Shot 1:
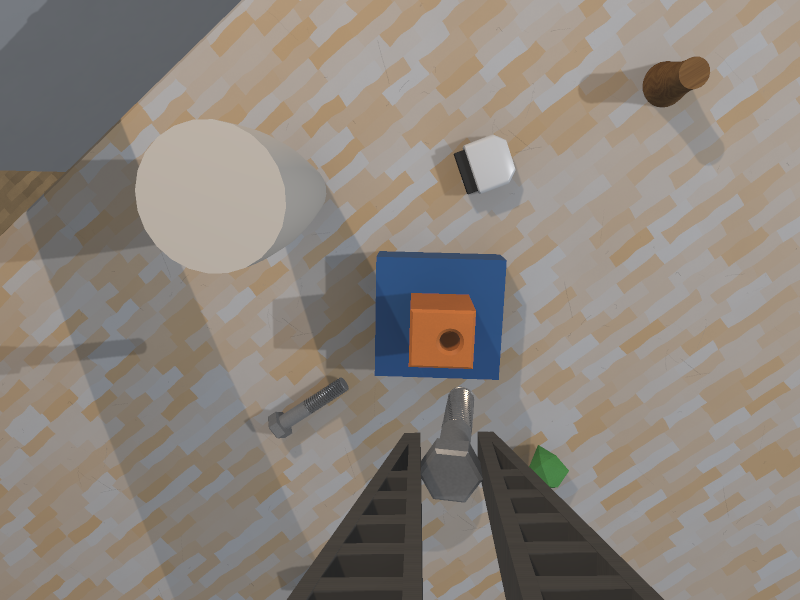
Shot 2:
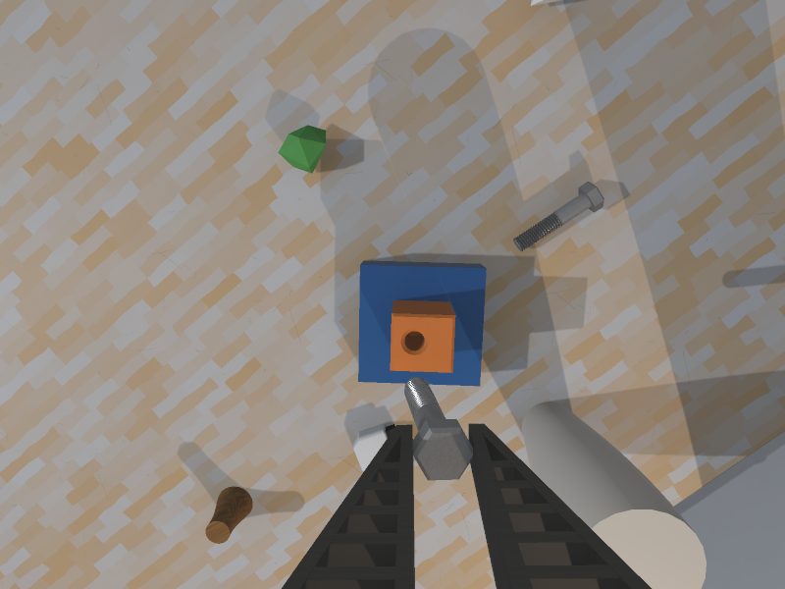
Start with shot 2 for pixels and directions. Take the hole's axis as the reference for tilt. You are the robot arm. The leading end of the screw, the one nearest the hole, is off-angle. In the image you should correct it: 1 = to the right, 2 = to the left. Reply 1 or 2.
1
